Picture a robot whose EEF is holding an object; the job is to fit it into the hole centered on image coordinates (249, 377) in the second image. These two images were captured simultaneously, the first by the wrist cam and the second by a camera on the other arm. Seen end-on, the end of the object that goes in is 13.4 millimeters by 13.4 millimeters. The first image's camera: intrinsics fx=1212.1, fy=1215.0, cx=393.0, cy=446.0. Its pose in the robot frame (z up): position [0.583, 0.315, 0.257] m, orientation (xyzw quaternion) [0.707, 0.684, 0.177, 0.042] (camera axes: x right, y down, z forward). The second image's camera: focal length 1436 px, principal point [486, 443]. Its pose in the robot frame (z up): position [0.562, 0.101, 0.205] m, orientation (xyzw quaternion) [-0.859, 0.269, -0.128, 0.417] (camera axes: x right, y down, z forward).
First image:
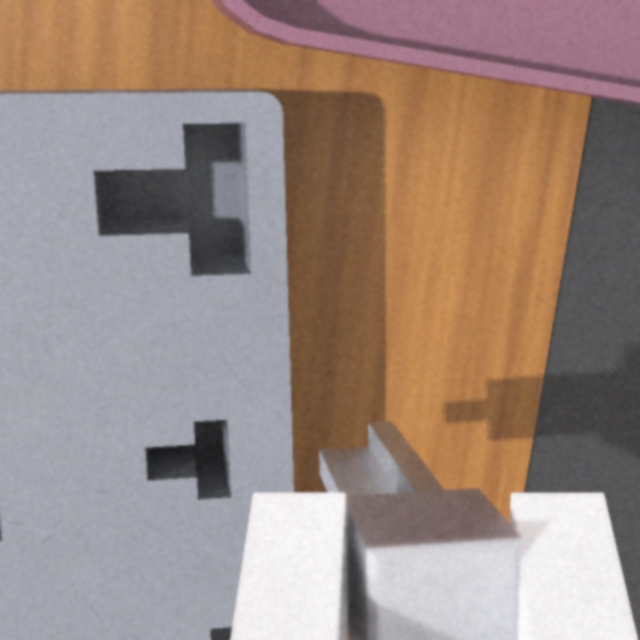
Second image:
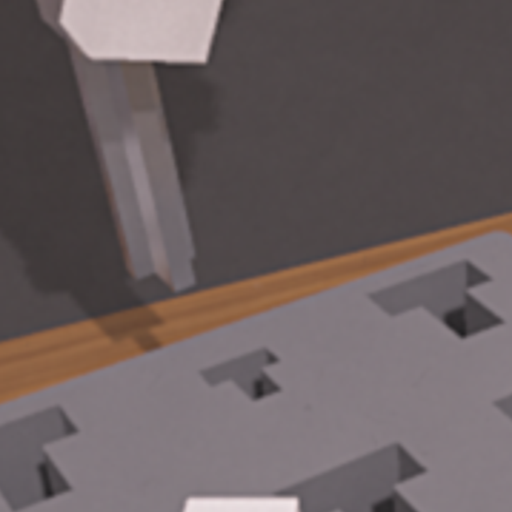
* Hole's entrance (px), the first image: [188, 461]
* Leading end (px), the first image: [356, 459]
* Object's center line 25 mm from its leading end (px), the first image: [377, 497]
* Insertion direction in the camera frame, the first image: [-0.19, -0.30, 0.93]
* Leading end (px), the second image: [171, 273]
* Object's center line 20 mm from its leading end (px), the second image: [151, 190]
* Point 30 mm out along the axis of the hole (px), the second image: [231, 245]
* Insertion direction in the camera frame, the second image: [0.01, 0.79, 0.62]
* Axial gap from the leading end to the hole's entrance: 9.5 mm
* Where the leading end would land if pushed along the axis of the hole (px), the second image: [177, 311]
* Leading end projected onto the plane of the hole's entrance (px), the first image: [348, 444]

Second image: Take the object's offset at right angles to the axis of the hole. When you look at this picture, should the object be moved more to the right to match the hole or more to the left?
right

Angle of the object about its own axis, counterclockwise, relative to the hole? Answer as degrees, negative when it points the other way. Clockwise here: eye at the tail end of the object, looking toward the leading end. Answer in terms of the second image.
0

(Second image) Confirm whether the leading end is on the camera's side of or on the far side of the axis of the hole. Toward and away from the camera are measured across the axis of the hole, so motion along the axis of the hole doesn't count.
Far side

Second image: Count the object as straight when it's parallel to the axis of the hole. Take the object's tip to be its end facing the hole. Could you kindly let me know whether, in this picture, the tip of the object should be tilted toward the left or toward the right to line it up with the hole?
The tip should be tilted toward the left.

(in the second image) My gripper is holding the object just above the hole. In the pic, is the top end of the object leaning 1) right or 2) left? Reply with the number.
2

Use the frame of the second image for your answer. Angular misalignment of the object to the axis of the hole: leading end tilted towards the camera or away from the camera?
Away

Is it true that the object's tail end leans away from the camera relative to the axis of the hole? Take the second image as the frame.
No

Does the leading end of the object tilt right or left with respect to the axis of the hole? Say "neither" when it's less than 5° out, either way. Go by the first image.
neither
